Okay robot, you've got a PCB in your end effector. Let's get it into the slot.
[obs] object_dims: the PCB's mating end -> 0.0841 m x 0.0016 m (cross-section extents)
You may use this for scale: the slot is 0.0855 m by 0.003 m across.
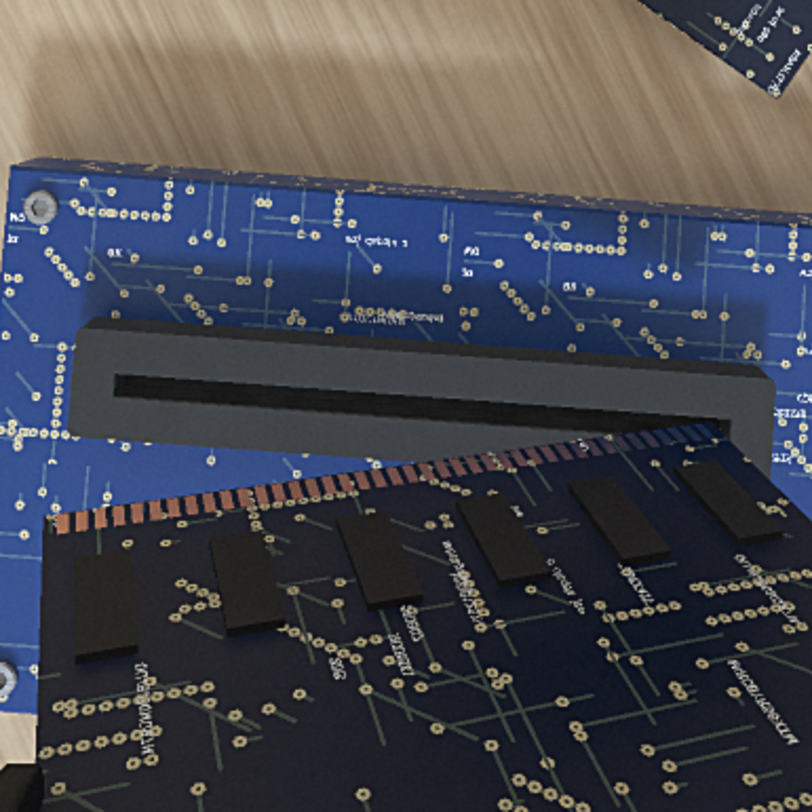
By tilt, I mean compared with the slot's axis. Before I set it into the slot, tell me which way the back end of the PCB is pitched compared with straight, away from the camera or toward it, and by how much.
Away from the camera by 12°
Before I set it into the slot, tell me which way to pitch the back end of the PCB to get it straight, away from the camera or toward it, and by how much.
Toward the camera by 12°
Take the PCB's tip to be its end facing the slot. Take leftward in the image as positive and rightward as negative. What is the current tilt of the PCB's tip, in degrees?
17°
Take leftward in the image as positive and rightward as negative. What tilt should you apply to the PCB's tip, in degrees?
-17°
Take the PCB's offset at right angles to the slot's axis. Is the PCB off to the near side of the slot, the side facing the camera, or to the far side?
far
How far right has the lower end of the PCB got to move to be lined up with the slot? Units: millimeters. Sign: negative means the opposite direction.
+2.2
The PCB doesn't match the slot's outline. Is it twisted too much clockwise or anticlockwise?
anticlockwise
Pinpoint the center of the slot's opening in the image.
[422, 407]
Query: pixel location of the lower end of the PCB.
[404, 469]
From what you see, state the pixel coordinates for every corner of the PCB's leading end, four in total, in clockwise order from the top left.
[61, 512], [696, 422], [695, 433], [61, 525]
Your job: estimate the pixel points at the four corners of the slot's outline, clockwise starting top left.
[119, 374], [726, 419], [725, 441], [117, 396]
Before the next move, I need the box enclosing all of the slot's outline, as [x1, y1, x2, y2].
[117, 374, 726, 441]
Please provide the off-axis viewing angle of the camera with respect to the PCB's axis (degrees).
36
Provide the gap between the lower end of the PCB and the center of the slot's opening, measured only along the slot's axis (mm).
18.7
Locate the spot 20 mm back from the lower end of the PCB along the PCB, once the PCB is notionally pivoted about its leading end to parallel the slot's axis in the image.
[402, 539]
